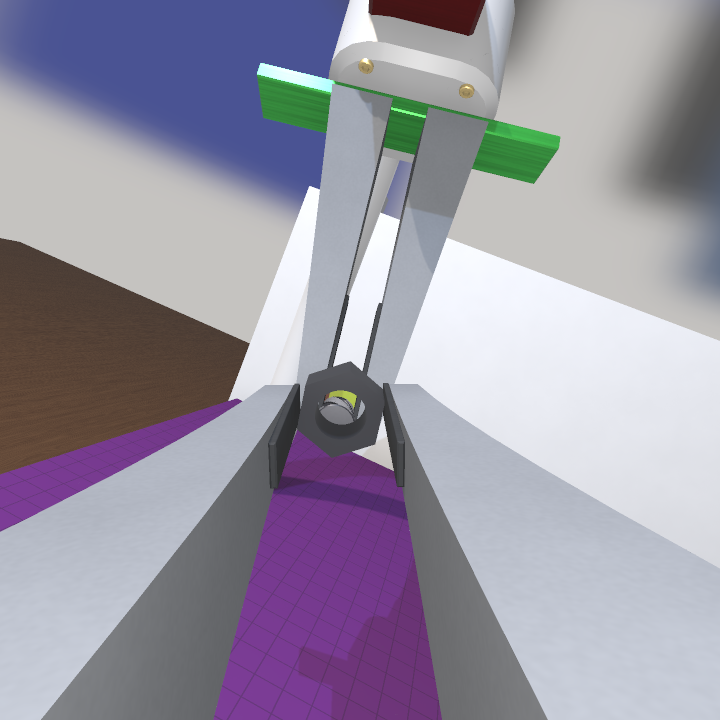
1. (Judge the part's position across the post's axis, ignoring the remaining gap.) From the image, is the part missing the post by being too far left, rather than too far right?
No

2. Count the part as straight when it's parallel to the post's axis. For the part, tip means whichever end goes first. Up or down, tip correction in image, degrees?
Down 13°

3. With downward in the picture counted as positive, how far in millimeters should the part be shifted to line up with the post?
+7 mm
